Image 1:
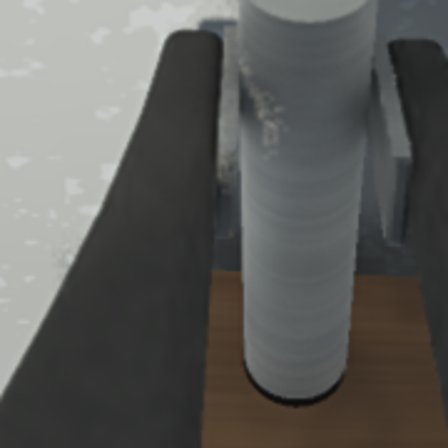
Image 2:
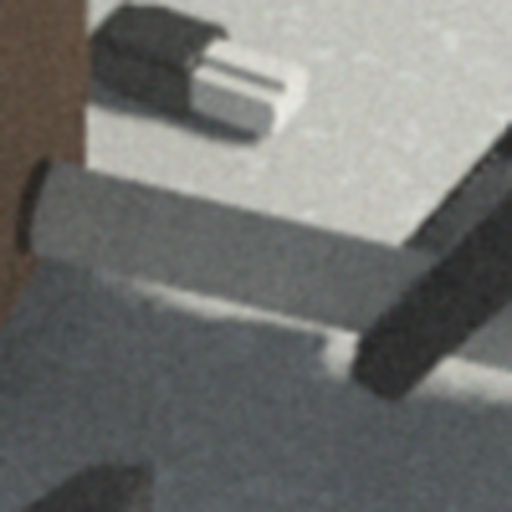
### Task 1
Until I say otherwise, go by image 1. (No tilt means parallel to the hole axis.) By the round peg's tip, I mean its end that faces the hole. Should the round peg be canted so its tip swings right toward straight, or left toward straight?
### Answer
Left

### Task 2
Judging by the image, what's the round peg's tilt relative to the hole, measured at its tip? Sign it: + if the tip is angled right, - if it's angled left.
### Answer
3°

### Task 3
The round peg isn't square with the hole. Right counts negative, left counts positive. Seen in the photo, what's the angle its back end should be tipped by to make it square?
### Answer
-3°

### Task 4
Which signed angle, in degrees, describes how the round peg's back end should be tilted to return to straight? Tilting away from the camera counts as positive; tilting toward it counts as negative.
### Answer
-2°

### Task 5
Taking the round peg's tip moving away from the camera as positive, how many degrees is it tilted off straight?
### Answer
-2°
